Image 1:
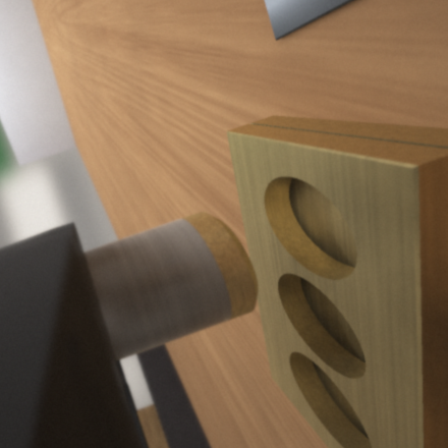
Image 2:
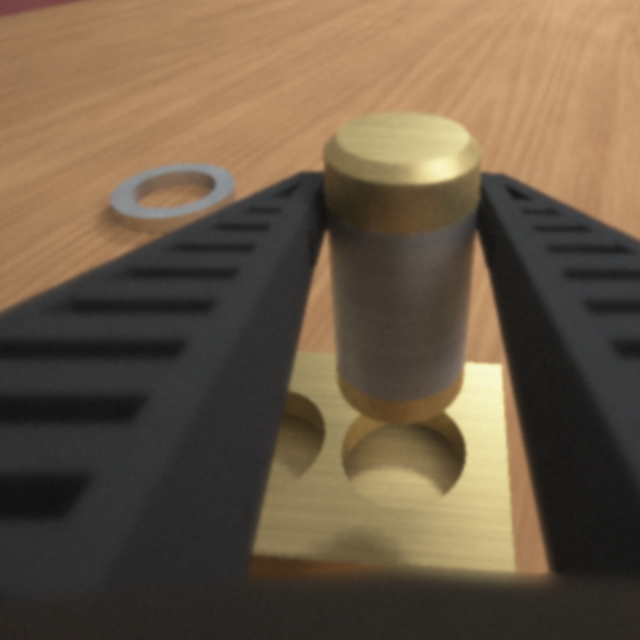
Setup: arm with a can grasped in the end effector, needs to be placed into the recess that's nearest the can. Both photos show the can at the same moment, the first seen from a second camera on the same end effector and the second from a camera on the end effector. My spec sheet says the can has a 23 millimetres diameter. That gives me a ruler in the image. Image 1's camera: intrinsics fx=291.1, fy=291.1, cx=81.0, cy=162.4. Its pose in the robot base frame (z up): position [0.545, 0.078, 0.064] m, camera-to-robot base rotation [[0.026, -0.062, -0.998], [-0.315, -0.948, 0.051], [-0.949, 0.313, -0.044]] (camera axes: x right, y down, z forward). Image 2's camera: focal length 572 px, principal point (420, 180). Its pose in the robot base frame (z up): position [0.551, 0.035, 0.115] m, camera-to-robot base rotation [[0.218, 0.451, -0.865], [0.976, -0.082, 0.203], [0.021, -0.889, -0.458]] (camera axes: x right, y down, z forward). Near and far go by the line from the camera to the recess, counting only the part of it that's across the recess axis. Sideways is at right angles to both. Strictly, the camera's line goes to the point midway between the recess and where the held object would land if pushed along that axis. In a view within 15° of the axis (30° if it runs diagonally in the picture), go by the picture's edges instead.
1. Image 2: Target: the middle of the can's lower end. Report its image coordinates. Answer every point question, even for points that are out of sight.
(400, 379)

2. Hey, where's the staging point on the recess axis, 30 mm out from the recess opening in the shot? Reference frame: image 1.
(184, 268)

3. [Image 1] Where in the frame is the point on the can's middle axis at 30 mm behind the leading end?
(106, 299)

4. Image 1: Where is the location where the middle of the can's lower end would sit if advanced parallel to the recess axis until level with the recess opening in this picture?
(305, 229)

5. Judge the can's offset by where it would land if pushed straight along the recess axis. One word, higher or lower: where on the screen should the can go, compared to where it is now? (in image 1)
higher

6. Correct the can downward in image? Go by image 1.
No

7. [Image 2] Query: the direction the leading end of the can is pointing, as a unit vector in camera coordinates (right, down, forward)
[-0.02, 0.89, 0.46]

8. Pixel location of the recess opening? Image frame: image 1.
(302, 226)

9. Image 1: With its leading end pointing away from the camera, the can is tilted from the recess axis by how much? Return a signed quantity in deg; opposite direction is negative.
0

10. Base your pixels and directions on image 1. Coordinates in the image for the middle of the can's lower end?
(228, 256)

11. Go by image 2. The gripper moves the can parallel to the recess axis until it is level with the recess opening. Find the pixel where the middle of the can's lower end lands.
(400, 450)

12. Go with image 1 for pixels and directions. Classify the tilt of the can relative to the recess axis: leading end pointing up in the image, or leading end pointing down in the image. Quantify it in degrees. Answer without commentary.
0°

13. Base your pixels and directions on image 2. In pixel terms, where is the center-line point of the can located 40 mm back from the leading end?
(402, 184)

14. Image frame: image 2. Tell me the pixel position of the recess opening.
(404, 448)
